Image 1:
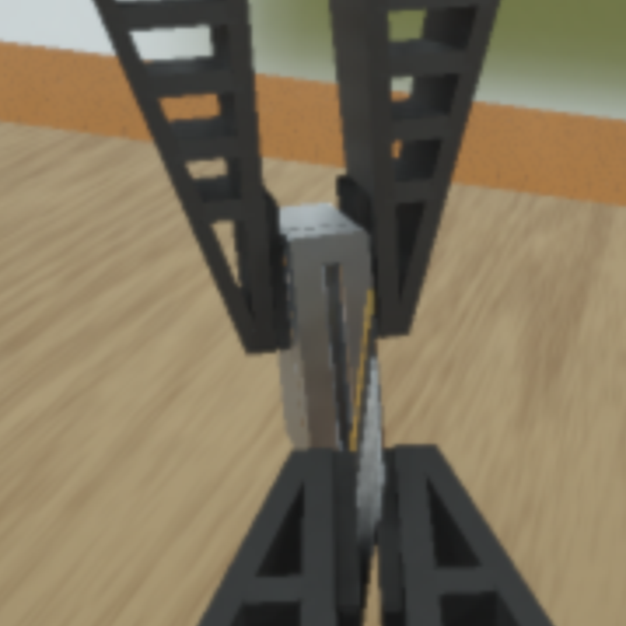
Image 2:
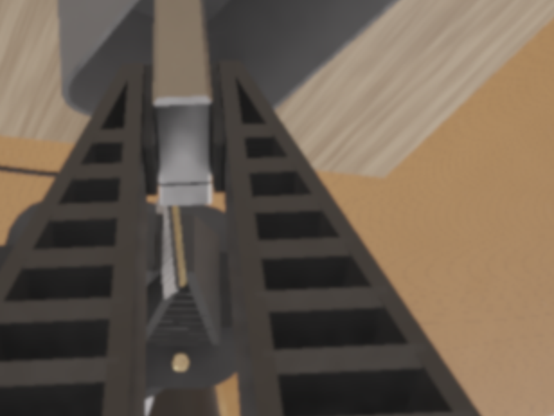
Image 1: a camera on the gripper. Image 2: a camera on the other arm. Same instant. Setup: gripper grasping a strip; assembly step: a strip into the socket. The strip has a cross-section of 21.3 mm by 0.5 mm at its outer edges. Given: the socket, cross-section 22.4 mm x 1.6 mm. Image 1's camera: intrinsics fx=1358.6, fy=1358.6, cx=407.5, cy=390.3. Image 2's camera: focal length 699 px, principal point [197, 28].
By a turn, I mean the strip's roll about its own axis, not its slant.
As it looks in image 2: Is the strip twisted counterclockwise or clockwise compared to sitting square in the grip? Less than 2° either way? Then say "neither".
counterclockwise
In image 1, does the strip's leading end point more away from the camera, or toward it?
away
